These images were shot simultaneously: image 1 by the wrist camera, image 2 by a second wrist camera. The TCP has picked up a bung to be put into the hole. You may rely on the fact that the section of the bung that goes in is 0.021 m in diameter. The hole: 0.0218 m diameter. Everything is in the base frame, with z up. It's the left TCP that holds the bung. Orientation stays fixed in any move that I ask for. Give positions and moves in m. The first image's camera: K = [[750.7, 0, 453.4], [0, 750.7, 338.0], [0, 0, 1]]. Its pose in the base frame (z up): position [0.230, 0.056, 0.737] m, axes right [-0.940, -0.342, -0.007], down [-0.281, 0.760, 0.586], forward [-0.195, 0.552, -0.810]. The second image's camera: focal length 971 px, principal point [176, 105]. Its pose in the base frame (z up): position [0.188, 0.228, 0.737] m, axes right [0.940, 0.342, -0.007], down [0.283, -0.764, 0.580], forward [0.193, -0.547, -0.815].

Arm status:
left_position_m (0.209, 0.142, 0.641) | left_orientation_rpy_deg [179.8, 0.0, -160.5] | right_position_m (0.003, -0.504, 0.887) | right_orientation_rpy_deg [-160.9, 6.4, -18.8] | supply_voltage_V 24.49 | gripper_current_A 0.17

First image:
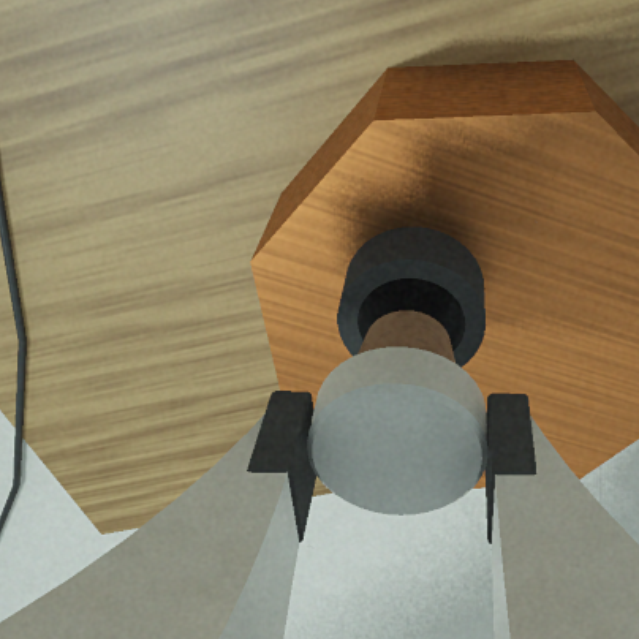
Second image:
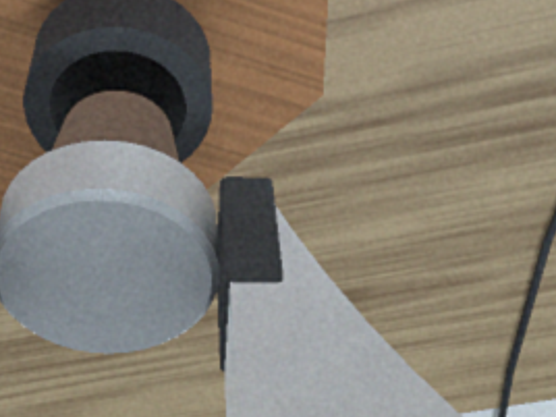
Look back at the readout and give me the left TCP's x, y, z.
(0.209, 0.142, 0.641)

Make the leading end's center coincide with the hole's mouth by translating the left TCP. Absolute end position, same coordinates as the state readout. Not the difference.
(0.209, 0.142, 0.634)

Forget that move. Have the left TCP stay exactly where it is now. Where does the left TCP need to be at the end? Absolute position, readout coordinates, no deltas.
(0.209, 0.142, 0.641)
